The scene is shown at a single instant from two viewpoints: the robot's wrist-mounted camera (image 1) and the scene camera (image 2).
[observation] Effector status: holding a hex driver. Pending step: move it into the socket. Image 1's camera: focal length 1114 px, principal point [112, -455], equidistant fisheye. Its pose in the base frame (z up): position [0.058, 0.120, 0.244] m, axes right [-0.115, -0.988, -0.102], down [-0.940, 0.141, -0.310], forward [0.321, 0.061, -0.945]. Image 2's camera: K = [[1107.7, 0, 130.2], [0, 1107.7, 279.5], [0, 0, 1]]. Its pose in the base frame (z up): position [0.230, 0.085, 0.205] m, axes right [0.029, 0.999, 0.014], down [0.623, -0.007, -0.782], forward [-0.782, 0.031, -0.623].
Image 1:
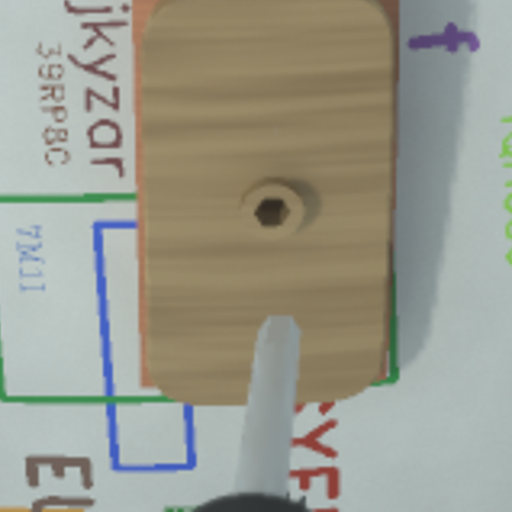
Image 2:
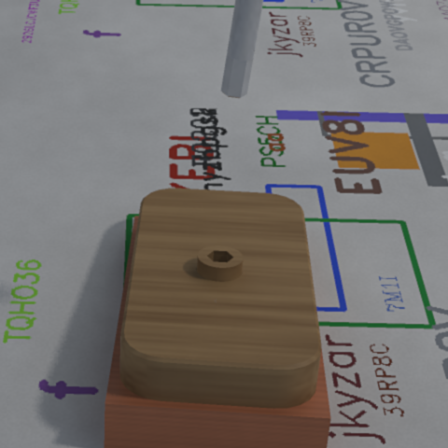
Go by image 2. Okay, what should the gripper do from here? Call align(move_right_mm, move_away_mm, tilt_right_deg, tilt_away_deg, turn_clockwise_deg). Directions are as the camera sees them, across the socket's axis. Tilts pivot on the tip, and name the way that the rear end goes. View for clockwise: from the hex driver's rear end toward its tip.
align(-0.3, -0.8, -5, 1, 0)
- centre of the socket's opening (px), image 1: [272, 212]
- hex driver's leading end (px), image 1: [279, 329]
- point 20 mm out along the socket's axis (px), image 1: [276, 256]
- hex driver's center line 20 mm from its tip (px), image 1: [272, 393]
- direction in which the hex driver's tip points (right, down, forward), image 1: [0.18, 0.18, 0.97]
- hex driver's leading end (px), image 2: [233, 93]
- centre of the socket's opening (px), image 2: [220, 256]
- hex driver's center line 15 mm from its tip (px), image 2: [243, 36]
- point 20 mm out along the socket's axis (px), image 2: [225, 189]
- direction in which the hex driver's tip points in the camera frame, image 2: [-0.11, 0.85, 0.52]
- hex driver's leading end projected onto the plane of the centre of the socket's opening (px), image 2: [221, 255]
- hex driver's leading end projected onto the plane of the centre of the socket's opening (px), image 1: [270, 216]
